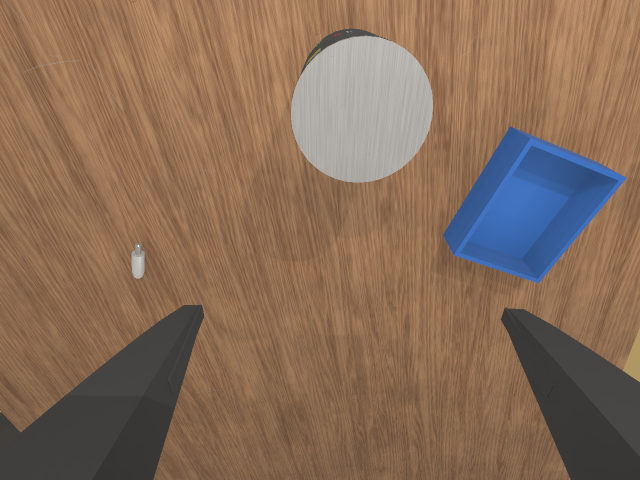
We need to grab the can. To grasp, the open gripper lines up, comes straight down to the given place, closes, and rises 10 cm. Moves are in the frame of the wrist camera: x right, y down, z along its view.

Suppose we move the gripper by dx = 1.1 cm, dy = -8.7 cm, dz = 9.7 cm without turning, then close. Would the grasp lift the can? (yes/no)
yes

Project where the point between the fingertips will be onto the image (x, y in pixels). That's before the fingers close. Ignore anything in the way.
(357, 130)

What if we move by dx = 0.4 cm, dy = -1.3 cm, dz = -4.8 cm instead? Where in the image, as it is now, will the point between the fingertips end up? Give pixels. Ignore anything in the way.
(395, 291)

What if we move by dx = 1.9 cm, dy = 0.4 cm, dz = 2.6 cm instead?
(396, 309)

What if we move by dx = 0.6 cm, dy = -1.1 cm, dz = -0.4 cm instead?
(374, 280)

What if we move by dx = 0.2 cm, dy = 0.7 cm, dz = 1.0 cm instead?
(355, 326)
